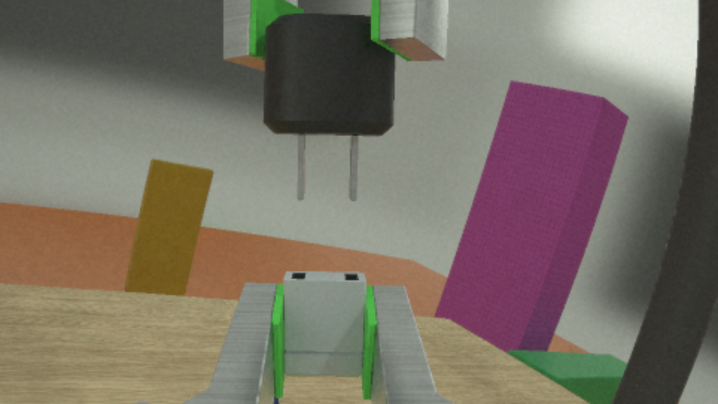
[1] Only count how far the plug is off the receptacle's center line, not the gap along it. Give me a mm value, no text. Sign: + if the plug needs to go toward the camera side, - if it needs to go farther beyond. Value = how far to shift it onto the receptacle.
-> 6
